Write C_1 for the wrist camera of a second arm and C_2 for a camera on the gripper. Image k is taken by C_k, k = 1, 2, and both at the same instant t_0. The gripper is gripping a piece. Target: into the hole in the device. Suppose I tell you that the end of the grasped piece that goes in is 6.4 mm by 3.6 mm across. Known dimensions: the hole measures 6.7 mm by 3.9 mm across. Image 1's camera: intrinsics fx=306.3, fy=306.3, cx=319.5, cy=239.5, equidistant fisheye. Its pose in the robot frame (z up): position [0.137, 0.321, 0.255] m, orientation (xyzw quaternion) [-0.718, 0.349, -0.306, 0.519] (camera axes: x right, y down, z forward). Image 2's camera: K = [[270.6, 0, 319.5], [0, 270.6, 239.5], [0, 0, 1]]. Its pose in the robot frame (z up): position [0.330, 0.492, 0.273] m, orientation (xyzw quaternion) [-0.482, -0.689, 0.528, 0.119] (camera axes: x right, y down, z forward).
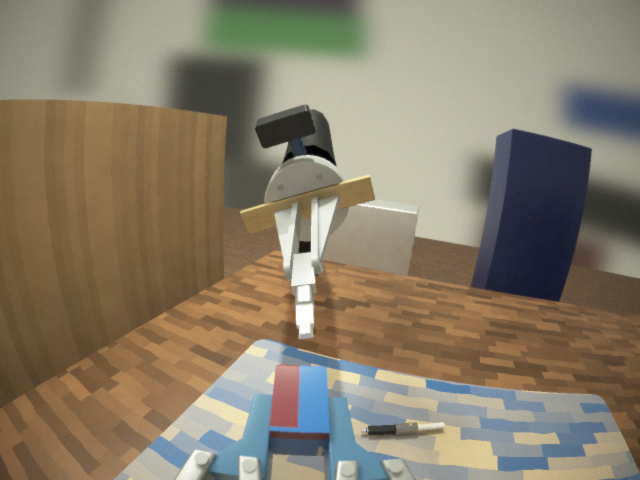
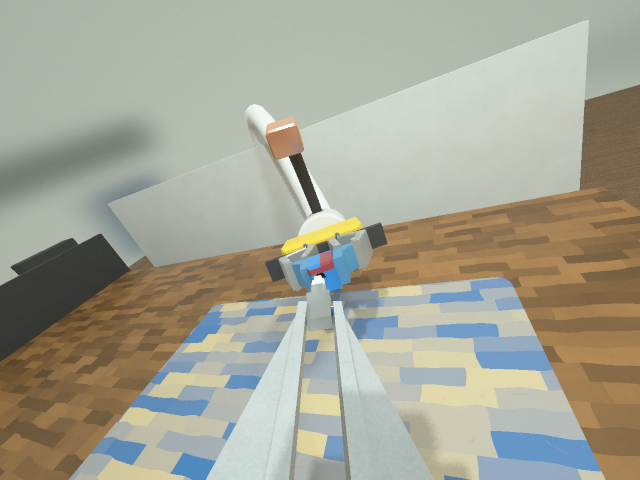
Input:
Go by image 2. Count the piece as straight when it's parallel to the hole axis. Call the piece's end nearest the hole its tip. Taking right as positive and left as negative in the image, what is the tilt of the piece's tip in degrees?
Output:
-2°
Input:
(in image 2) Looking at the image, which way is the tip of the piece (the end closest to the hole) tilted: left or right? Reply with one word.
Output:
left
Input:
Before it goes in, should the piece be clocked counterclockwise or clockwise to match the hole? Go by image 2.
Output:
counterclockwise
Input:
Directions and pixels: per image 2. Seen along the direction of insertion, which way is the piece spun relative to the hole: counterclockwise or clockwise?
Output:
It's spun clockwise.
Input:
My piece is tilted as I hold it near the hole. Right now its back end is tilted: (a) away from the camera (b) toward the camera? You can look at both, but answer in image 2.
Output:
b
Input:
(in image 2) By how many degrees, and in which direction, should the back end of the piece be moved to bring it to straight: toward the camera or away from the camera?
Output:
2°, away from the camera
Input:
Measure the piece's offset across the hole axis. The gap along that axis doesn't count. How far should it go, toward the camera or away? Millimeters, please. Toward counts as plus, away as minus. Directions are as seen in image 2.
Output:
-4.5 mm
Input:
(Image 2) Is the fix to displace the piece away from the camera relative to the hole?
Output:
Yes
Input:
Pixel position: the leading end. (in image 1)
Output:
x=305, y=335
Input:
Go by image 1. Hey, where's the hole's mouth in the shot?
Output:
x=304, y=375
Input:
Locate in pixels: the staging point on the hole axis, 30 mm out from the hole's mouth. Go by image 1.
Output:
x=306, y=322
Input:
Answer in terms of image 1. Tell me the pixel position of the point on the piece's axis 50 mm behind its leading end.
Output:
x=303, y=267
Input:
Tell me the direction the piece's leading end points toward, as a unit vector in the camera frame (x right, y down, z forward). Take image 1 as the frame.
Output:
[0.06, 0.51, -0.86]
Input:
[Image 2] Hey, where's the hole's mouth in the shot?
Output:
x=320, y=276
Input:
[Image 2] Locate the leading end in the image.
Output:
x=318, y=278
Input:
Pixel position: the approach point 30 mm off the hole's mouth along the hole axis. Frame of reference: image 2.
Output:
x=319, y=292
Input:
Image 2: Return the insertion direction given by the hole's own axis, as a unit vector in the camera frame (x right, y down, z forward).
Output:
[0.02, -0.20, 0.98]
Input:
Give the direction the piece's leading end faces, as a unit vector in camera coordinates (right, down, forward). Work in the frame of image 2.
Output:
[-0.02, -0.17, 0.98]
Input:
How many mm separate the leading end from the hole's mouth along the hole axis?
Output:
17.4 mm
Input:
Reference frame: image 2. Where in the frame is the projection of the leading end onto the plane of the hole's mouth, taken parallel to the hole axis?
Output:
x=318, y=269
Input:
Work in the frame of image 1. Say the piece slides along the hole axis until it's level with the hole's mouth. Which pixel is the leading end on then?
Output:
x=304, y=368
